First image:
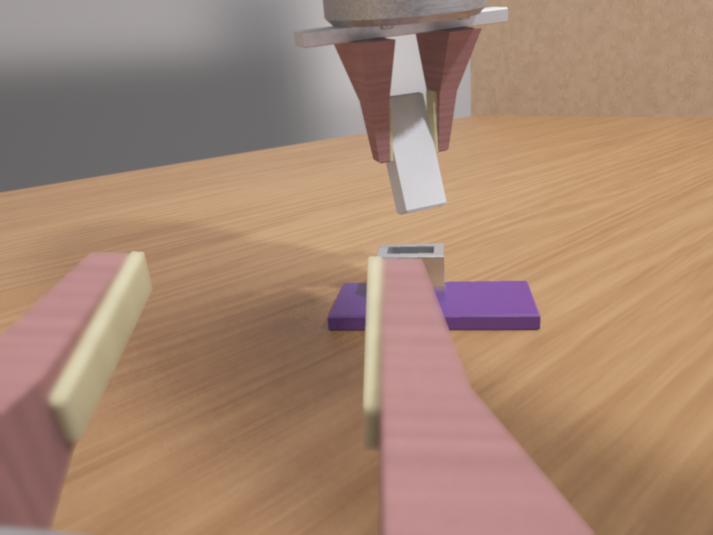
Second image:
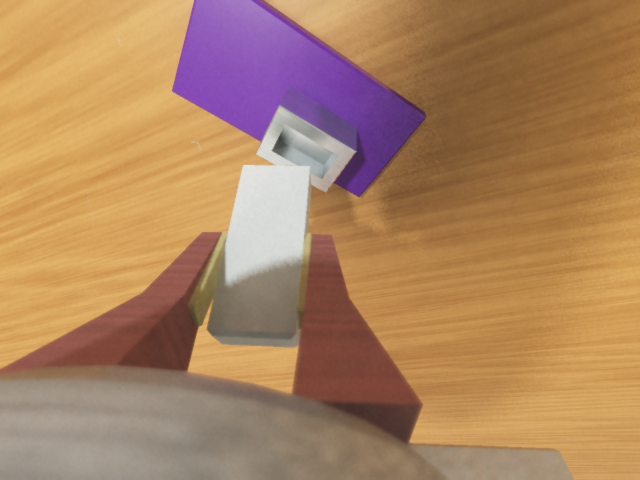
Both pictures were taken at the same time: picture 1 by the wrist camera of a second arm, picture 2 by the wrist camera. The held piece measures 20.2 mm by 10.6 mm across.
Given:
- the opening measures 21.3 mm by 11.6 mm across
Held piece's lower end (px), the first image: (422, 210)
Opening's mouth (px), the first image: (410, 249)
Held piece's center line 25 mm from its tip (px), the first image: (410, 155)
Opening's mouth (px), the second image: (304, 153)
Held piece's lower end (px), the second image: (279, 174)
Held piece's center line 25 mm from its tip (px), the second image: (269, 243)
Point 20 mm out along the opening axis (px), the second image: (296, 183)
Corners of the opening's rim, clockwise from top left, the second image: (285, 124), (338, 155), (321, 179), (271, 150)
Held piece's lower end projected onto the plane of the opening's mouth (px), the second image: (288, 148)
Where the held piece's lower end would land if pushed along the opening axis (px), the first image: (423, 248)

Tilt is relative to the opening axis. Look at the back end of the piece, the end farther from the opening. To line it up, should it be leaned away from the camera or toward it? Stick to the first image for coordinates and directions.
Toward it

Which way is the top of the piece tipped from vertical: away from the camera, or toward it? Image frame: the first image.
away

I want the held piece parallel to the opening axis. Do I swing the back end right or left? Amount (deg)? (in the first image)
10 degrees right

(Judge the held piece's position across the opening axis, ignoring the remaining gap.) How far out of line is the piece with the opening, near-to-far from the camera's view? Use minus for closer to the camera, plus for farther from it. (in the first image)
+1.2 mm

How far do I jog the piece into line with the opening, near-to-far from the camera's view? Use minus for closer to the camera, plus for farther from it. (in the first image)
-1.2 mm

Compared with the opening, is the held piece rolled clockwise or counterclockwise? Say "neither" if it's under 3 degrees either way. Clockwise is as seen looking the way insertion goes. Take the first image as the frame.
Counterclockwise

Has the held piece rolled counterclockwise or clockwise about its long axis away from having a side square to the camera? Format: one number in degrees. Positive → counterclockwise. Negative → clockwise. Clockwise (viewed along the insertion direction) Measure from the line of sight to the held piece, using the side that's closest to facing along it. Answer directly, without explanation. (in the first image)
27

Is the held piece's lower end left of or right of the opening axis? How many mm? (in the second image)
5.9 mm left

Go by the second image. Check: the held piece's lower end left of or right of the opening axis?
Left
